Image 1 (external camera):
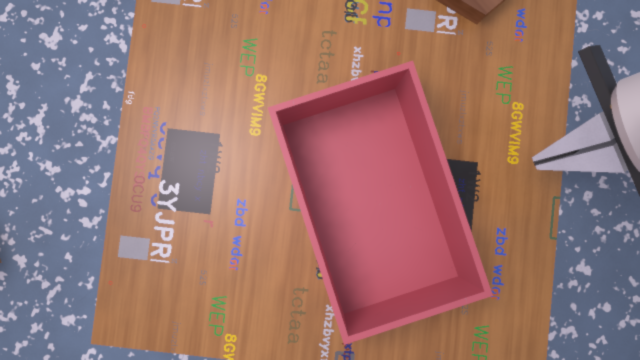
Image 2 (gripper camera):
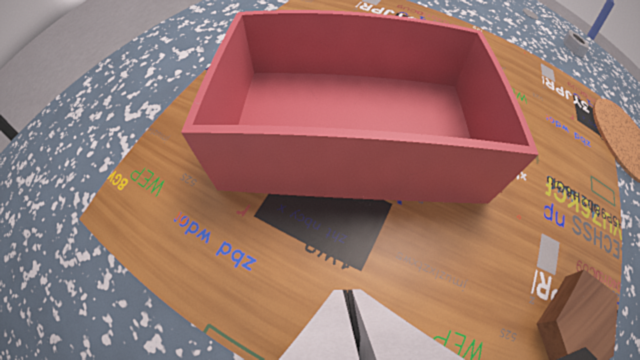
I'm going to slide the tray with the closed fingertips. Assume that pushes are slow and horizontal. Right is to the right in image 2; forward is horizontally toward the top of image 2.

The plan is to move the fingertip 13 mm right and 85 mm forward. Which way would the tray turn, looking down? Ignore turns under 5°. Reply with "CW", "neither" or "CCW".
neither

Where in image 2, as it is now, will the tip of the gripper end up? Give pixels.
(366, 103)

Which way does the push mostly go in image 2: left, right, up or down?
up

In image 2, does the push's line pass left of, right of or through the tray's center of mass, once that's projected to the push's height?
Through it

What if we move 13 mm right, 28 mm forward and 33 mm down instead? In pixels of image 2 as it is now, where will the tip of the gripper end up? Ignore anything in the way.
(367, 249)

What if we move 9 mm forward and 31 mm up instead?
(356, 257)
